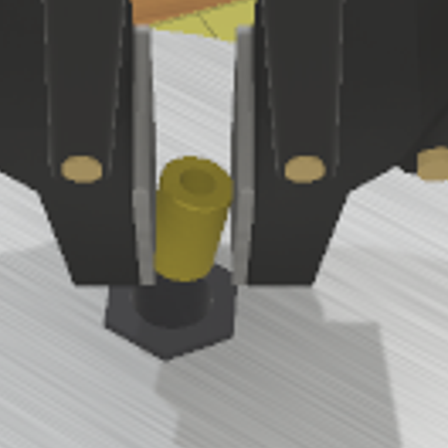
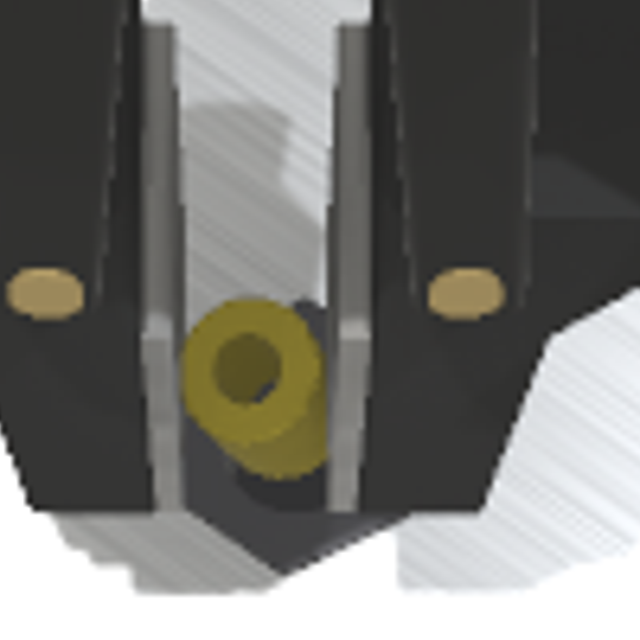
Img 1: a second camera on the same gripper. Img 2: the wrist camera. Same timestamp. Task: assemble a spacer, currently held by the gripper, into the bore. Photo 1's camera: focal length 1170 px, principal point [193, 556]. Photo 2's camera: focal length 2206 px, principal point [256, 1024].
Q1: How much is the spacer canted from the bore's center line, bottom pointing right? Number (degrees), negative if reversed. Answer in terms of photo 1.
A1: -10
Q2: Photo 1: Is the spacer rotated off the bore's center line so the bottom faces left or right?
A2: left
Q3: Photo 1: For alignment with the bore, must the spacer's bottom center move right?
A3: no
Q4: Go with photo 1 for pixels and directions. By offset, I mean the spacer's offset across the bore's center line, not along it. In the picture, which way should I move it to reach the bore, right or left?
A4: left
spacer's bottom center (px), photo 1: [179, 254]
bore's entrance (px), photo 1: [172, 297]
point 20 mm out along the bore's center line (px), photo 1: [174, 202]
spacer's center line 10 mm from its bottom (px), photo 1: [191, 205]
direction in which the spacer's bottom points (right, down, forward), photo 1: [-0.20, 0.49, 0.85]
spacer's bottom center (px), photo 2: [283, 411]
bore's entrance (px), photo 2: [295, 436]
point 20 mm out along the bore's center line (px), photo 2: [292, 381]
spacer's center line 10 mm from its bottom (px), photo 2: [258, 383]
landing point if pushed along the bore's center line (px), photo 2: [285, 435]
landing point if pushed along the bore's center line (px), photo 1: [177, 297]
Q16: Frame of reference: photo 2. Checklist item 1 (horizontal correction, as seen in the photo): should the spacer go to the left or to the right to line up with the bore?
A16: Right
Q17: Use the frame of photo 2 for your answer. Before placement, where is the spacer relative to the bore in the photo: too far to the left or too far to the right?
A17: It's too far to the left.
